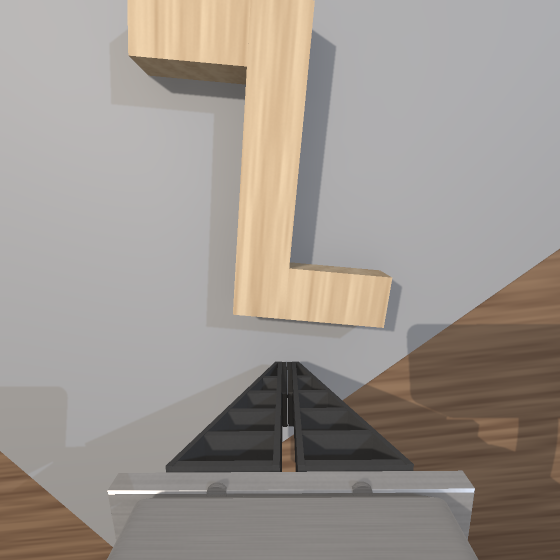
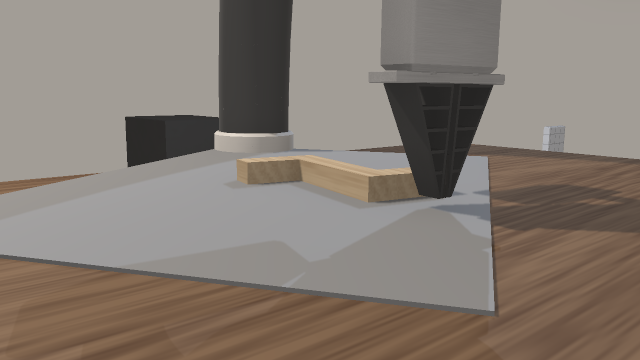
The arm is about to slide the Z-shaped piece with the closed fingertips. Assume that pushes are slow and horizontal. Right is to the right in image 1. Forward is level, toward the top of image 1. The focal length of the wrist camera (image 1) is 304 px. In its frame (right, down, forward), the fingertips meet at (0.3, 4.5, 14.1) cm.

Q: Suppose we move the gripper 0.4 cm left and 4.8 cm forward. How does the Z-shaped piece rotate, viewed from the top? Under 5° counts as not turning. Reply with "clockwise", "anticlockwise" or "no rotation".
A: no rotation

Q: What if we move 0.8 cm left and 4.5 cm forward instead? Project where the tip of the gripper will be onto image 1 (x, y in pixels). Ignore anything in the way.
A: (268, 282)

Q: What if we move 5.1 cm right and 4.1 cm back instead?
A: (390, 452)

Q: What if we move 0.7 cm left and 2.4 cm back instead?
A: (272, 422)
